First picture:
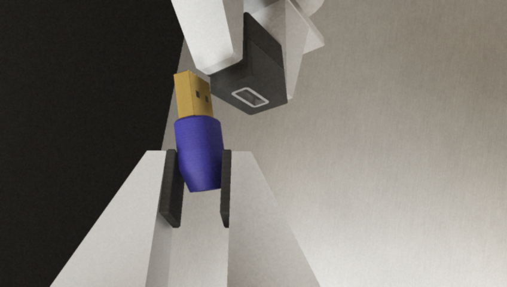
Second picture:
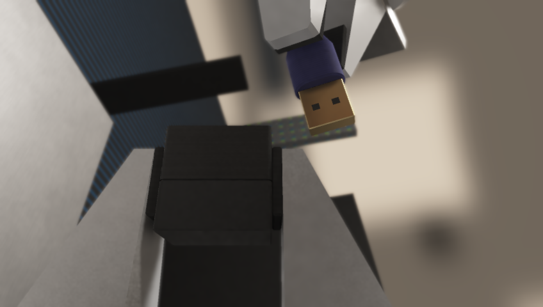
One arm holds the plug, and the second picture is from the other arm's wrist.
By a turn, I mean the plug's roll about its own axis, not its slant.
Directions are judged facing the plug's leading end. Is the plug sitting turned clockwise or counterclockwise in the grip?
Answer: Clockwise
